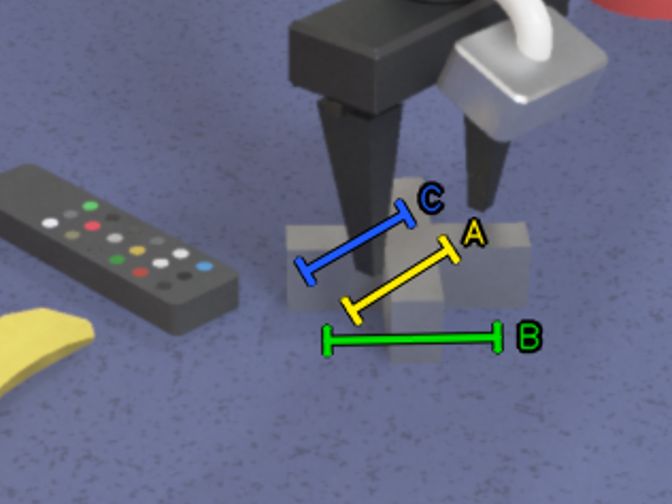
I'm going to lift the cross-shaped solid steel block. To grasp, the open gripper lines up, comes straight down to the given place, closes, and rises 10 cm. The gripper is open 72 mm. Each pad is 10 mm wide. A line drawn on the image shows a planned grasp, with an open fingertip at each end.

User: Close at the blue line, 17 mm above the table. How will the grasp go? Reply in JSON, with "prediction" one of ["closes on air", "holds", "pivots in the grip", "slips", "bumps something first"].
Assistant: {"prediction": "bumps something first"}
